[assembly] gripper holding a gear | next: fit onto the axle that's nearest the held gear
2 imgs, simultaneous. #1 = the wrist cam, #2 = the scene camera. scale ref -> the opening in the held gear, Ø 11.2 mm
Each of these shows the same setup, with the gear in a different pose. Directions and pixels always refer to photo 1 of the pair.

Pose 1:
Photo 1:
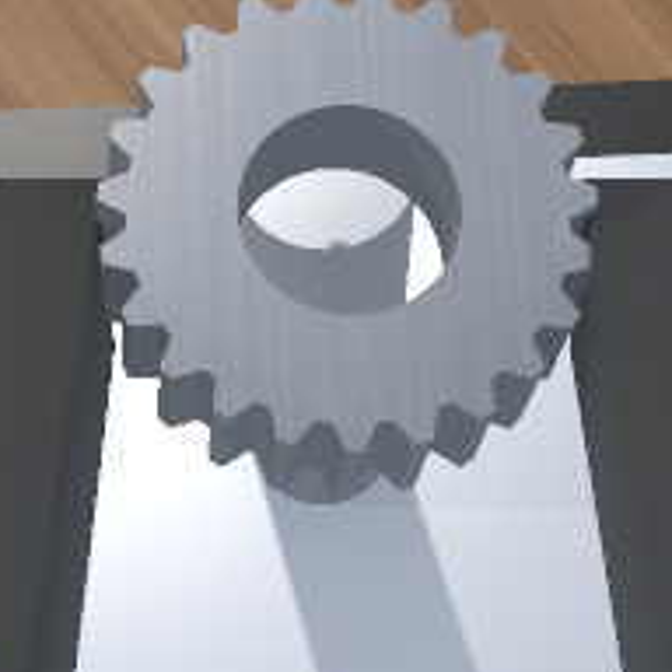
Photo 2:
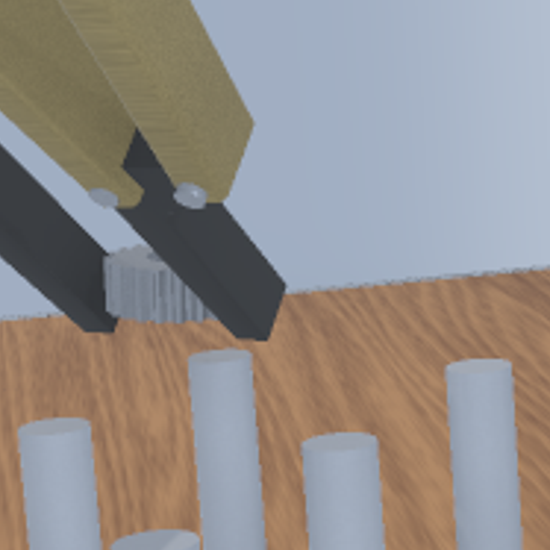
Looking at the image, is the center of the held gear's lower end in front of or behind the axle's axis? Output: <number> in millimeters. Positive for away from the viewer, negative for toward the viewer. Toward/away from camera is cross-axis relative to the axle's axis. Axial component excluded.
-11

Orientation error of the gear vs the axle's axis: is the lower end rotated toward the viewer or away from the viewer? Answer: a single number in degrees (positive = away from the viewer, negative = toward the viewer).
0
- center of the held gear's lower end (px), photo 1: [336, 267]
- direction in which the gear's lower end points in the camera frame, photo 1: [-0.08, 0.31, 0.95]
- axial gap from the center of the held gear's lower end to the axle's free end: 11 mm

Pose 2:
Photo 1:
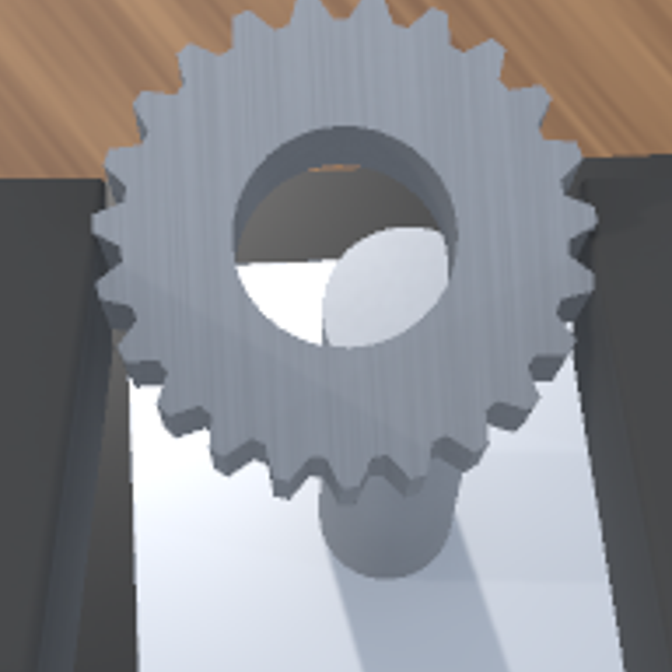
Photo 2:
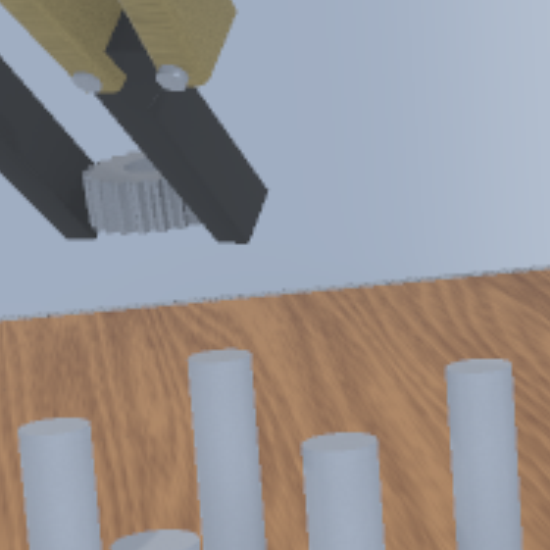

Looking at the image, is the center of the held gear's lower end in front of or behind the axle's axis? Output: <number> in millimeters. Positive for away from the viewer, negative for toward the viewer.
-6

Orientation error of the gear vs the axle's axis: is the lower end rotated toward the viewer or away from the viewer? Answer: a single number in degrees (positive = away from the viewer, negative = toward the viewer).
+7
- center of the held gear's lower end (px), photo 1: [342, 268]
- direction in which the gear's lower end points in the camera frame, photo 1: [-0.02, 0.16, 0.99]
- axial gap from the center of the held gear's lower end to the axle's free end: 26 mm

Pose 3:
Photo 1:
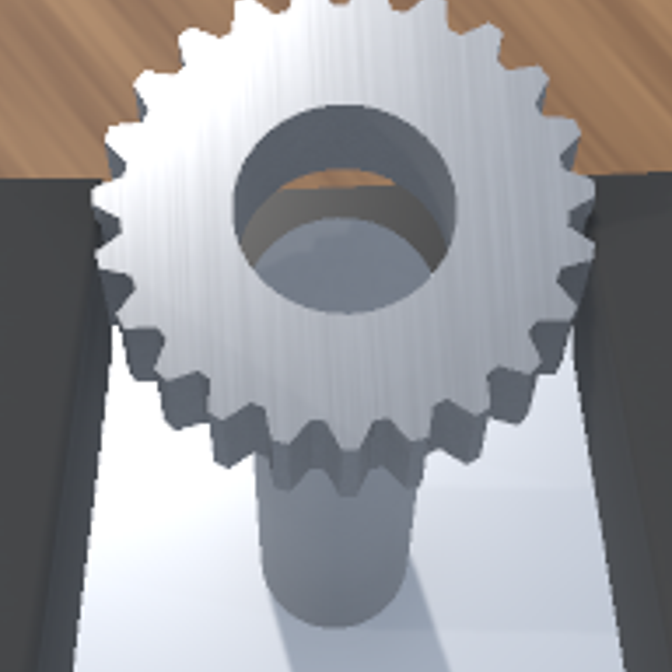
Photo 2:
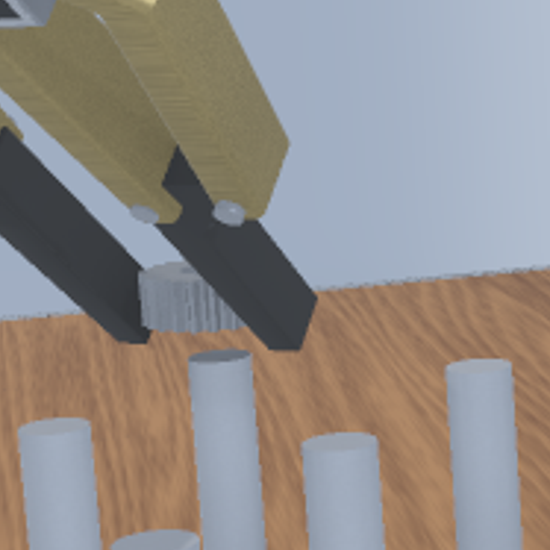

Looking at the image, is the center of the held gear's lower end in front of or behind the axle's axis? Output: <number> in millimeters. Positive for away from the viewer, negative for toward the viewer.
0

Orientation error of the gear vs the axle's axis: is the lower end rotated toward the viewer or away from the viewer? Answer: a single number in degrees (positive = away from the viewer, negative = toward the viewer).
0
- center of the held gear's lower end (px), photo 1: [342, 267]
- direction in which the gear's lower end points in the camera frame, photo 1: [-0.01, 0.32, 0.95]
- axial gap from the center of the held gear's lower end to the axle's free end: 7 mm

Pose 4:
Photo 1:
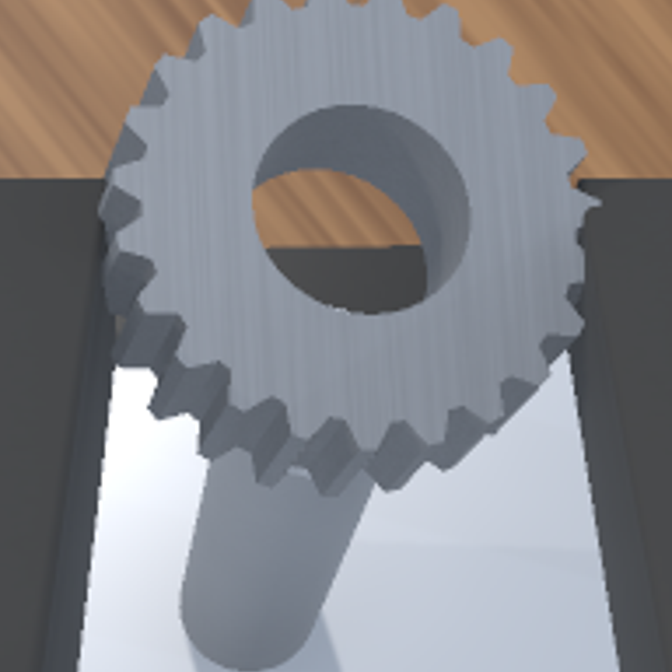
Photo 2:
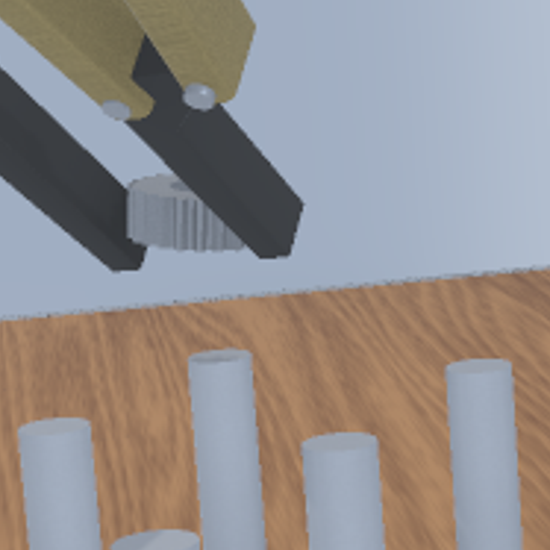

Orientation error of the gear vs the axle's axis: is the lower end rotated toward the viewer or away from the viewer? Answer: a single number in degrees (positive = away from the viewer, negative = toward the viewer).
-2
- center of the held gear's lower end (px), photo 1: [324, 267]
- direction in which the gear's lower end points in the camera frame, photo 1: [-0.23, 0.32, 0.92]
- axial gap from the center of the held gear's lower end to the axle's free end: 21 mm
